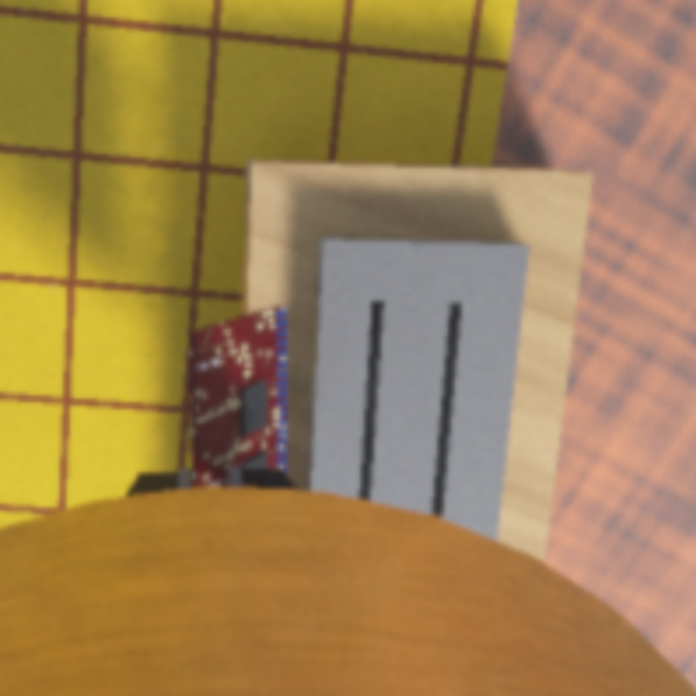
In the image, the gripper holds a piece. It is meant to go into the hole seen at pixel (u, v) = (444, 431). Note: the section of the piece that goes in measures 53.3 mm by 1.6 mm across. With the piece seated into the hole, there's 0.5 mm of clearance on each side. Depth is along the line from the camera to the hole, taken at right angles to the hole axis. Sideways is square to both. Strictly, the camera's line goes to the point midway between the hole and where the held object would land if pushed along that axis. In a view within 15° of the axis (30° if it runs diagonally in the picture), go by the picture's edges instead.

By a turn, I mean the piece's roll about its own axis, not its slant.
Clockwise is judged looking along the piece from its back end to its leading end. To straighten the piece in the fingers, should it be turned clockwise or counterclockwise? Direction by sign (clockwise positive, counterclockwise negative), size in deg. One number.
0
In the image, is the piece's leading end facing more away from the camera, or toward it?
away
